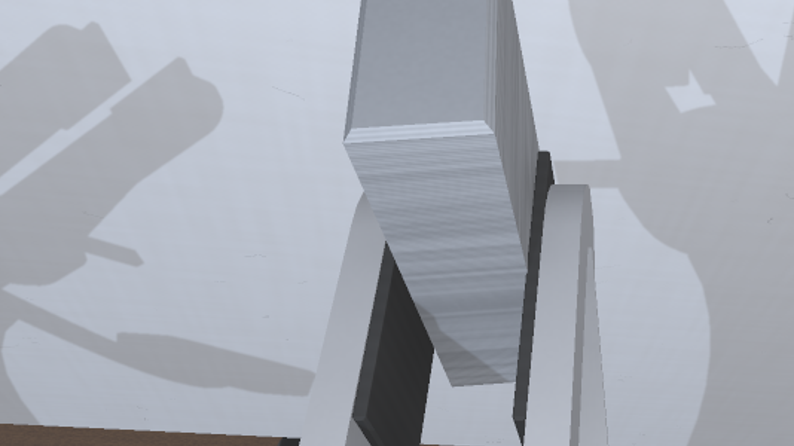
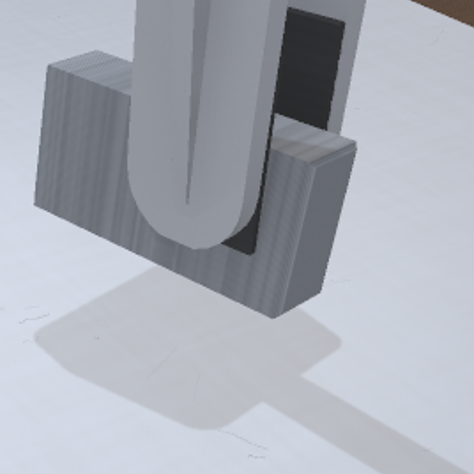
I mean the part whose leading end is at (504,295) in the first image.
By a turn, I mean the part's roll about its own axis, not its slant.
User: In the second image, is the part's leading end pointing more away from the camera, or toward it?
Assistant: Toward
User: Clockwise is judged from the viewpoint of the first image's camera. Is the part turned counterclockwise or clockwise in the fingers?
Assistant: Counterclockwise
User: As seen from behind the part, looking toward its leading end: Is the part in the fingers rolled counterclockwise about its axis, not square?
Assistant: Yes
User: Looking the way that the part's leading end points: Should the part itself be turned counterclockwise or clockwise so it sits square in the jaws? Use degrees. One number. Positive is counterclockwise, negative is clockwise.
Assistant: -5
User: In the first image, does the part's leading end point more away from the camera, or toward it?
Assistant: Away
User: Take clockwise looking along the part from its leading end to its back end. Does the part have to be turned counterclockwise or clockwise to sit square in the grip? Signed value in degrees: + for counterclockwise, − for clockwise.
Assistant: 5
